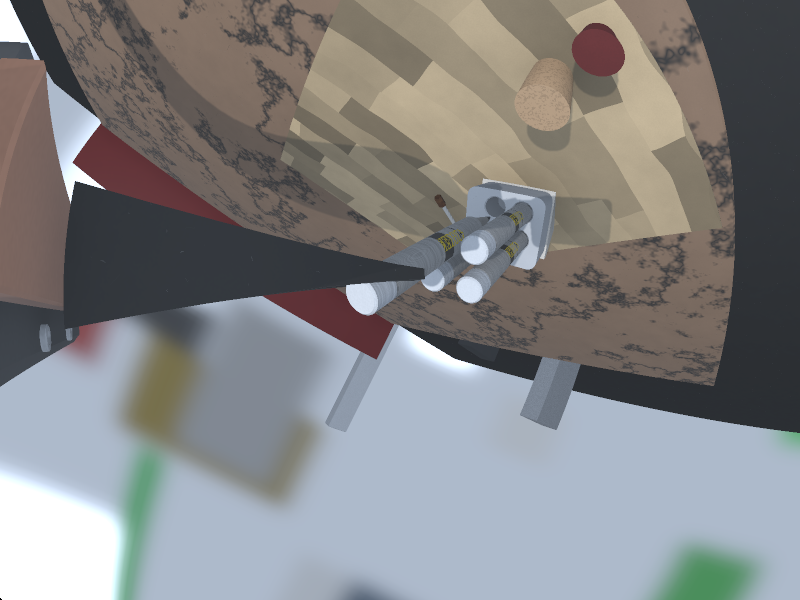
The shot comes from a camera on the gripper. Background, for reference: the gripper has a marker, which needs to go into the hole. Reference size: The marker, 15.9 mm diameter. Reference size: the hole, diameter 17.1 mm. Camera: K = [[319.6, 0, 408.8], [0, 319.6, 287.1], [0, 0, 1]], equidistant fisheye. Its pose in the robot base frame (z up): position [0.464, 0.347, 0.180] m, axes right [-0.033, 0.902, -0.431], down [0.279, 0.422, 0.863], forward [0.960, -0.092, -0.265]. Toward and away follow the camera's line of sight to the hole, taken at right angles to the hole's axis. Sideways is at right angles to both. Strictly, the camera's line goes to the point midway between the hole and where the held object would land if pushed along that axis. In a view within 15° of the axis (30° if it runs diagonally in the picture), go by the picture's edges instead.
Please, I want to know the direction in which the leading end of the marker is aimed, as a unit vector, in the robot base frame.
[0.59, 0.26, -0.77]

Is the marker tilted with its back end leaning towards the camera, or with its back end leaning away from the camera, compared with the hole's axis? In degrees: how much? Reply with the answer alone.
0.2° away

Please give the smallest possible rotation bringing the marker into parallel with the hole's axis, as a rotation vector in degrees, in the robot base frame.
[0, 0, 0]

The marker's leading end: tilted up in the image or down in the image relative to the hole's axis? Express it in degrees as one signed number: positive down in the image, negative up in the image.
0.0

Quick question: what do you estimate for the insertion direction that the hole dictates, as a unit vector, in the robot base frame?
[0.59, 0.26, -0.77]

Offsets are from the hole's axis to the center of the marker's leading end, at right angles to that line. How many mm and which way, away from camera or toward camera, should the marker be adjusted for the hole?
5 mm away from the camera.

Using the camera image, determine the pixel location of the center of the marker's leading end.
(489, 217)

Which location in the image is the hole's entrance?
(495, 207)

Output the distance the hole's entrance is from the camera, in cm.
26.6 cm

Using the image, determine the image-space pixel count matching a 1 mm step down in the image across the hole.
1.2

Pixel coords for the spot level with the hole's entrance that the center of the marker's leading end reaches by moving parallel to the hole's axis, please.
(502, 209)

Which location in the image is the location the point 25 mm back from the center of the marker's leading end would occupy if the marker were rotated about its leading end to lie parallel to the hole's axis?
(477, 225)
